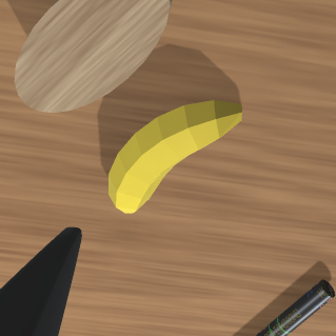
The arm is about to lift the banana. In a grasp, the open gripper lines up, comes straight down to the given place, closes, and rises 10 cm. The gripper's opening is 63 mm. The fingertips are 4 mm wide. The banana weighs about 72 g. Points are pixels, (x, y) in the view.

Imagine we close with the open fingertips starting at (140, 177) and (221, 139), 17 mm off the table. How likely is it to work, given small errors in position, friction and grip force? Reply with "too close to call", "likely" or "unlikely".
unlikely
